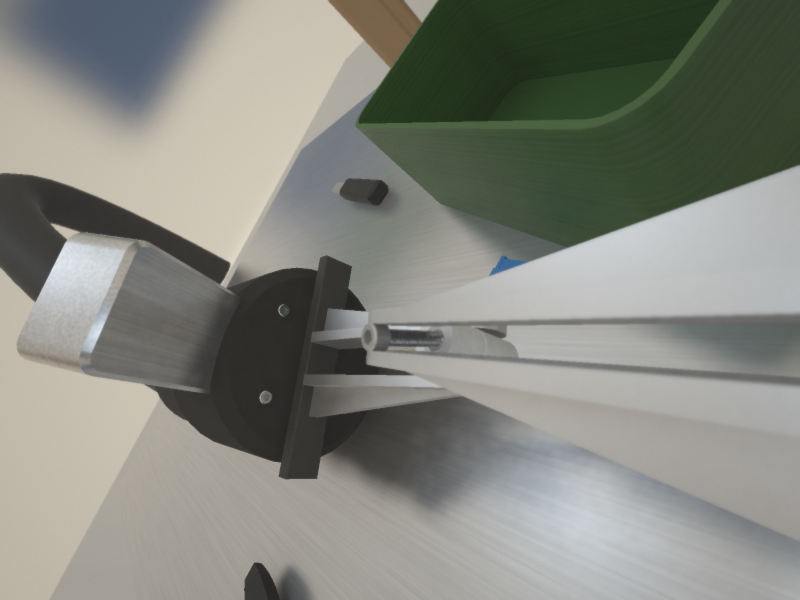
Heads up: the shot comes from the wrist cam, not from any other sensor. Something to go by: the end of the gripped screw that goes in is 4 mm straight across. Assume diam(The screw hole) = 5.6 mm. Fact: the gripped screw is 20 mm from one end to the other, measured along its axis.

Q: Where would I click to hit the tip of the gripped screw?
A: [438, 339]
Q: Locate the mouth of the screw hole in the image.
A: [433, 339]
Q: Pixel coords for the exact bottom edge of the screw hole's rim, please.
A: [429, 350]
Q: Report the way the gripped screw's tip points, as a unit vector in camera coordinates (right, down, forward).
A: [0.81, 0.08, 0.58]
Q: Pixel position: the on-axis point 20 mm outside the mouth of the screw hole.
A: [368, 317]
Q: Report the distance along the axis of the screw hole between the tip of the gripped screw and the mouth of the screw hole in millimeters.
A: 0.6 mm
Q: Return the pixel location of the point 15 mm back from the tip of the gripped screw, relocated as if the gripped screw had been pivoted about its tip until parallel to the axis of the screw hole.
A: [390, 322]
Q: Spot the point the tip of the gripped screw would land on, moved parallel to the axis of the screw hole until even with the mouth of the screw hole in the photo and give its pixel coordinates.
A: [439, 339]
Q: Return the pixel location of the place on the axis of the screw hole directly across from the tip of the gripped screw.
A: [431, 339]
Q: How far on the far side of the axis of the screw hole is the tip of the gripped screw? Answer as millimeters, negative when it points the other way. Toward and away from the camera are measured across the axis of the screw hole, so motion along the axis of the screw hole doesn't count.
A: -2.3
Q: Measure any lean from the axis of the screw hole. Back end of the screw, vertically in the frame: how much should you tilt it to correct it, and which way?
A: 13°, up
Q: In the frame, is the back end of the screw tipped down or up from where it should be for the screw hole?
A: down
